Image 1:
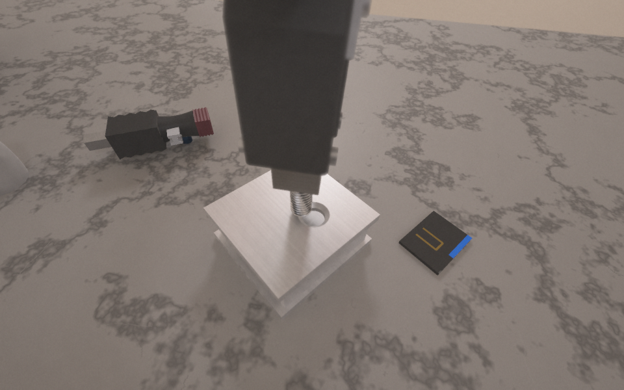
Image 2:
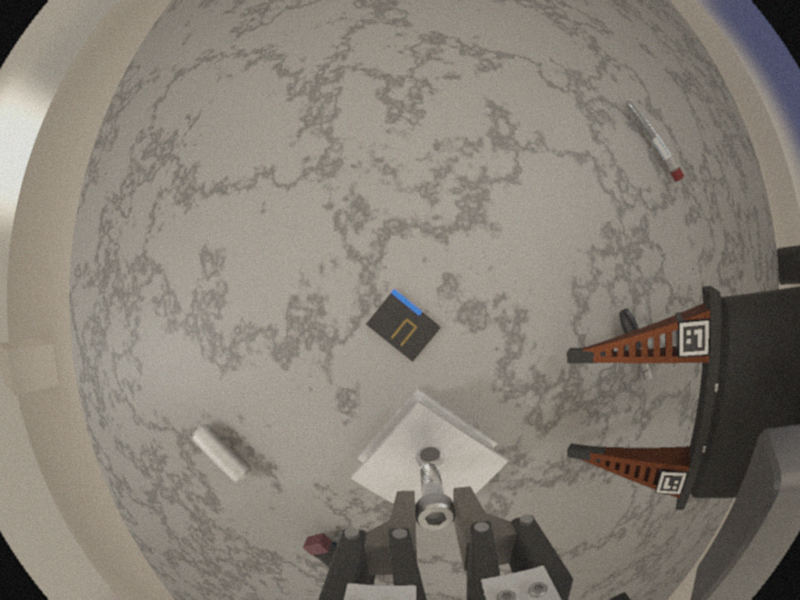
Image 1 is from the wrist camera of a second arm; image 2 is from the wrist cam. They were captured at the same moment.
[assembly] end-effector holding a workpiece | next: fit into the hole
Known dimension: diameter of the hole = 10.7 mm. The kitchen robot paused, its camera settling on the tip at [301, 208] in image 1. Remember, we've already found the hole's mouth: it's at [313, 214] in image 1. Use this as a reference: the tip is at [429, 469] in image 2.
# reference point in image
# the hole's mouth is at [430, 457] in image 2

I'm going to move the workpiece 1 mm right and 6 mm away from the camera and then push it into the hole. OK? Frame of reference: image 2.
Not yet. That move goes the wrong way. Move the workpiece 1 mm right and 6 mm toward the camera. Then push it straight in.

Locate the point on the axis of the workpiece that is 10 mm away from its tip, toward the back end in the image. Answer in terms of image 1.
[301, 194]

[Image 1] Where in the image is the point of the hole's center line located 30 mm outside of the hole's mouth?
[316, 166]

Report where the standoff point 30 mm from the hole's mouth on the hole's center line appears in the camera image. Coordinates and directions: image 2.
[435, 493]

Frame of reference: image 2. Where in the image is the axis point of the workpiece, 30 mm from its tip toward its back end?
[434, 507]

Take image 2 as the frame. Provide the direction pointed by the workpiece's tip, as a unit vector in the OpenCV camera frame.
[0.03, 0.00, 1.00]

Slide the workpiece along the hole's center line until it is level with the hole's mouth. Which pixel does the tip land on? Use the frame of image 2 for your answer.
[429, 467]

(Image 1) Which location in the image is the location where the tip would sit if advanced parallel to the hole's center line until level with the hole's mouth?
[301, 211]

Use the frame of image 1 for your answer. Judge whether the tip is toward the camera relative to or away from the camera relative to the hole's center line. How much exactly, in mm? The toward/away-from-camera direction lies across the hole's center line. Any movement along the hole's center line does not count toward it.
Away, 1 mm
